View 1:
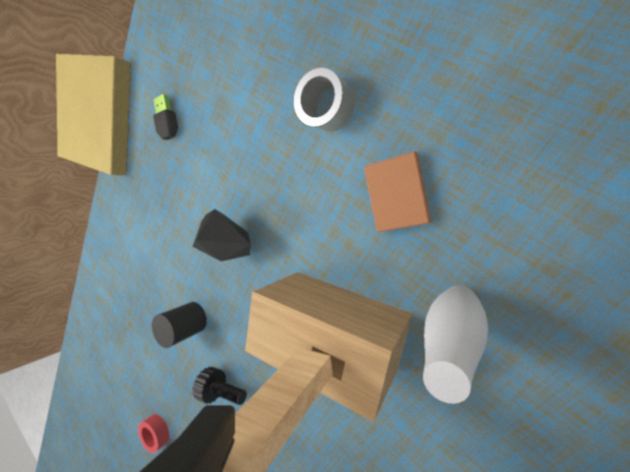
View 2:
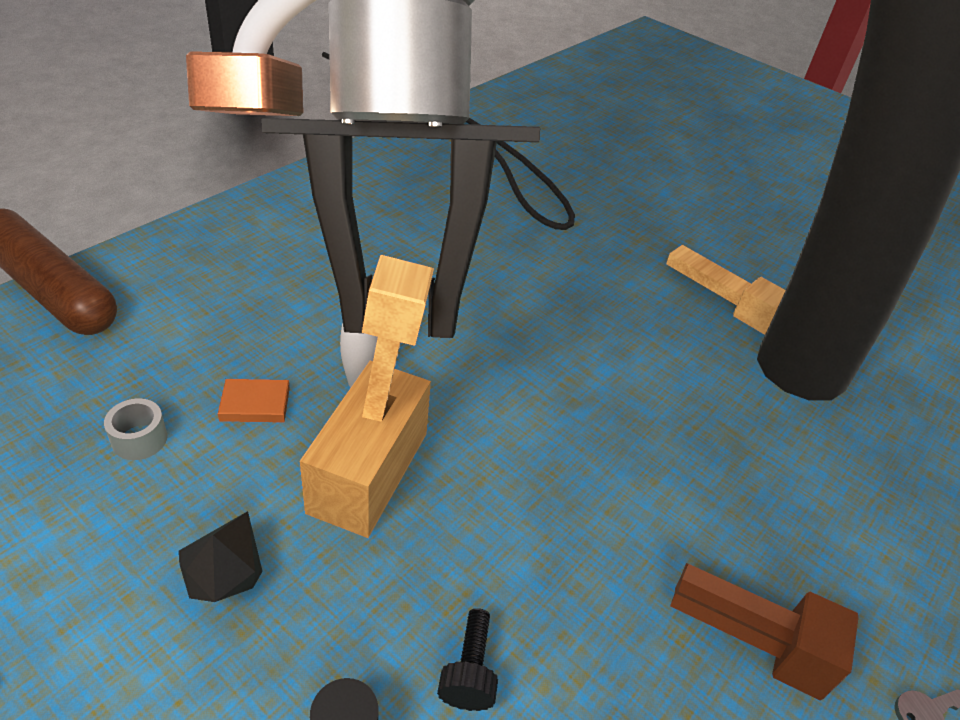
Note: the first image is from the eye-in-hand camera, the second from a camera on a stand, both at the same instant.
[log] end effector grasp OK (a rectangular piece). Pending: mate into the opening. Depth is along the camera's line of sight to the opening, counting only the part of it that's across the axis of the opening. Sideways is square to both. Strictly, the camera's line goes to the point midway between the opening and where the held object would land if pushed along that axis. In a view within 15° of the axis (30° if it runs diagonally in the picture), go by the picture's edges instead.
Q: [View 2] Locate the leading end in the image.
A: [375, 406]
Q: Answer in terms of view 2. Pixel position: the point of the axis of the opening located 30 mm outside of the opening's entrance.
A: [381, 362]
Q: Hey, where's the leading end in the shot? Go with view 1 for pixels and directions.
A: [315, 360]
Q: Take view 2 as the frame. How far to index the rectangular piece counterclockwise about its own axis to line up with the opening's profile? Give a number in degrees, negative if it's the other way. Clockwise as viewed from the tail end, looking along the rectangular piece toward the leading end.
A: -14
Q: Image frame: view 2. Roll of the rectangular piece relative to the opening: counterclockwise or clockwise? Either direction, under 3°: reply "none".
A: Counterclockwise
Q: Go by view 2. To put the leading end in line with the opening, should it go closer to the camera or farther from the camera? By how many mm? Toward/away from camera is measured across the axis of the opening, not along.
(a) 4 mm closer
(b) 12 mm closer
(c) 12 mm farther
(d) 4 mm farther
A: d
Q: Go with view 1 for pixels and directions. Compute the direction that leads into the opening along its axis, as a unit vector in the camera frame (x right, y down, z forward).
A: [0.47, -0.12, 0.87]
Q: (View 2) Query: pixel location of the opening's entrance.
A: [380, 405]
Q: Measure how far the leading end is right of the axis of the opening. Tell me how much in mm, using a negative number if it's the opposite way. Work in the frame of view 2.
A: -3
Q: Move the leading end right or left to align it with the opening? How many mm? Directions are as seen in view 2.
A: Right, 3 mm
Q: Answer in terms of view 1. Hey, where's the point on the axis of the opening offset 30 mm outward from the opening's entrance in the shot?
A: [289, 404]
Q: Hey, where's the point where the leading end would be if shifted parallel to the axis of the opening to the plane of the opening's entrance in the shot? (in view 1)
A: [318, 357]
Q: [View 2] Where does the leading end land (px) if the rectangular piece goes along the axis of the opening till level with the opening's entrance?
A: [375, 410]
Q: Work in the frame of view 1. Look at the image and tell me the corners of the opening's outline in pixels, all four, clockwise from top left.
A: [312, 345], [345, 361], [341, 381], [309, 364]
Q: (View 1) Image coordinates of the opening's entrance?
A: [326, 363]
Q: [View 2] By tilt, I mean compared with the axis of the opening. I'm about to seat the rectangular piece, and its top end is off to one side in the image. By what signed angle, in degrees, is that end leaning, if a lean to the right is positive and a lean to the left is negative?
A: 7°
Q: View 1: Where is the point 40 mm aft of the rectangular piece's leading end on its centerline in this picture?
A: [255, 434]
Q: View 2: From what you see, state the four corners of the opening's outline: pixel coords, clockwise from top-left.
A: [378, 391], [396, 397], [382, 420], [363, 413]
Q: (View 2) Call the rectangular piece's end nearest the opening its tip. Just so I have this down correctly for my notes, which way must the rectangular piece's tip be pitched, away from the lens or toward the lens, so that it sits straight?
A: Toward
